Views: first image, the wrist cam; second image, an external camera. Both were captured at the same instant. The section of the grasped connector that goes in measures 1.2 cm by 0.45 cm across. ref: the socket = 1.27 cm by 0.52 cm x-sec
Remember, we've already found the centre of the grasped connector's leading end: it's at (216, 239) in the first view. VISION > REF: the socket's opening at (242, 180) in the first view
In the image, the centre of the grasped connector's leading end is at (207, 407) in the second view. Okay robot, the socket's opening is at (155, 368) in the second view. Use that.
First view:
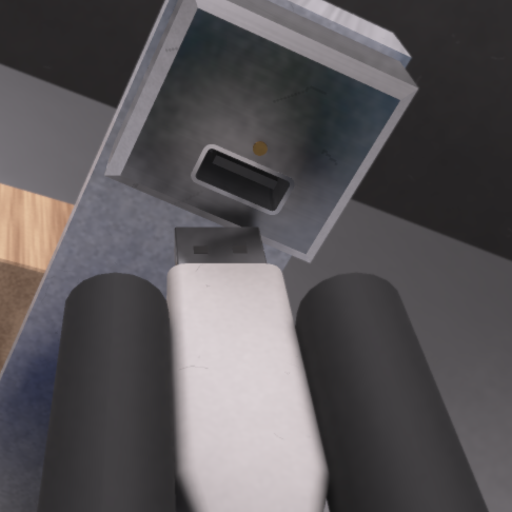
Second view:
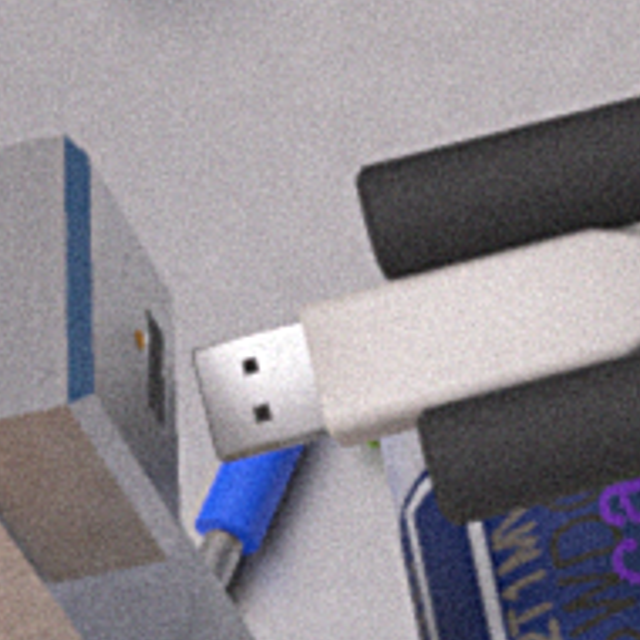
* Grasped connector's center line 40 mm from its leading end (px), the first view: (245, 467)
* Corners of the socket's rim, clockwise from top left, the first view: (209, 146), (291, 182), (274, 212), (193, 177)
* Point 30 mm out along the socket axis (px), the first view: (250, 296)
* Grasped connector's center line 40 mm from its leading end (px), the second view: (576, 309)
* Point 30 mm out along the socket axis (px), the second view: (438, 309)
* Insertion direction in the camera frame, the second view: [-0.98, 0.20, 0.01]
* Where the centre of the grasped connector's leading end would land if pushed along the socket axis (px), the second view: (183, 412)
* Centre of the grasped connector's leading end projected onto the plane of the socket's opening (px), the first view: (216, 230)

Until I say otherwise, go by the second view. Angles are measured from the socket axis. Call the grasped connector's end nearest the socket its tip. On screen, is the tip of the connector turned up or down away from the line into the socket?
down

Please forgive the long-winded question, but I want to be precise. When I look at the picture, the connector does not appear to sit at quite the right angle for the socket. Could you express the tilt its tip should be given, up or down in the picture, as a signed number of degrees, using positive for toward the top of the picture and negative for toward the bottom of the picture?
+3°

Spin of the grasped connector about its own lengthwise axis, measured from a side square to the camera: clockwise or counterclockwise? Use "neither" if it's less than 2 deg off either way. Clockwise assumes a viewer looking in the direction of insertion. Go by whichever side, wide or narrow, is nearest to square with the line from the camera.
Clockwise

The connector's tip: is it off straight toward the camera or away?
Toward, by 7°.

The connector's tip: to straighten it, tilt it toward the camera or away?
Away, by 7°.

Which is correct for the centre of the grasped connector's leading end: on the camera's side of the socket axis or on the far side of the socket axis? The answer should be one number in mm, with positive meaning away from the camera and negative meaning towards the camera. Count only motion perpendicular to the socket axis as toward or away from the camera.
7.3

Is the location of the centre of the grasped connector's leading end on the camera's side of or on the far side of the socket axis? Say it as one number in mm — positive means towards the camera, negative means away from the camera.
-7.3

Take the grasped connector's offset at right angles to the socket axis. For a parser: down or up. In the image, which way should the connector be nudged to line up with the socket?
up

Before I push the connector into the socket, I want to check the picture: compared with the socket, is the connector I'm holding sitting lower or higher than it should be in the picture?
lower

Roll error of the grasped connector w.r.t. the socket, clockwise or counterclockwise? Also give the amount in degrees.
Counterclockwise, 23 deg

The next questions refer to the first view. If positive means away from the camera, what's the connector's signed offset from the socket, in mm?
+8.0 mm
